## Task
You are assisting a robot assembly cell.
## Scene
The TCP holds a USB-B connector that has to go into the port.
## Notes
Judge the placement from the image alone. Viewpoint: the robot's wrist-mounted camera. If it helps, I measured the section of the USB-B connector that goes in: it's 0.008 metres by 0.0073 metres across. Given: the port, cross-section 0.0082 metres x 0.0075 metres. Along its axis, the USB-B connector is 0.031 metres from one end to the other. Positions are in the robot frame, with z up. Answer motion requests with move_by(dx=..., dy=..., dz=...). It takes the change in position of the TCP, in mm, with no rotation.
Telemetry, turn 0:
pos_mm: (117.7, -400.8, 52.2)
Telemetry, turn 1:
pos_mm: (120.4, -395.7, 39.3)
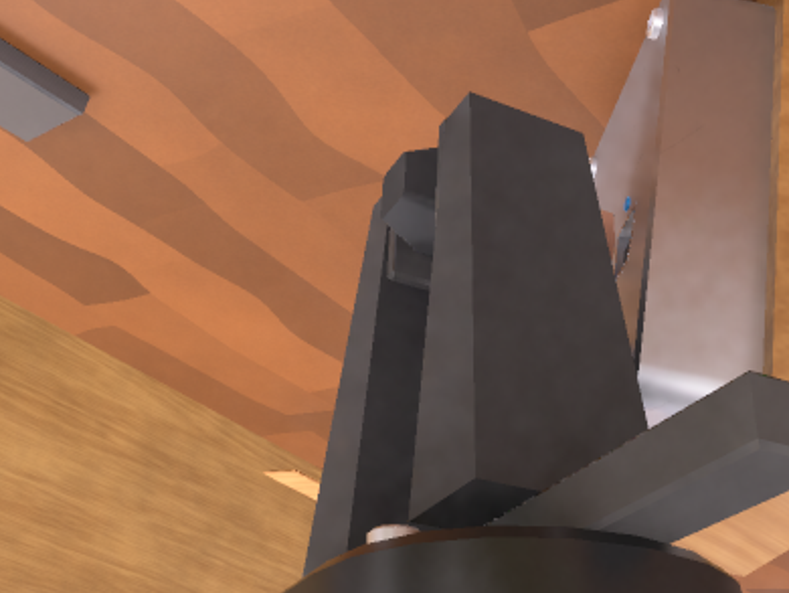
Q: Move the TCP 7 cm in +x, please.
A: move_by(dx=70.0, dy=0.0, dz=0.0)
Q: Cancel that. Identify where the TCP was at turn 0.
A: (117.7, -400.8, 52.2)
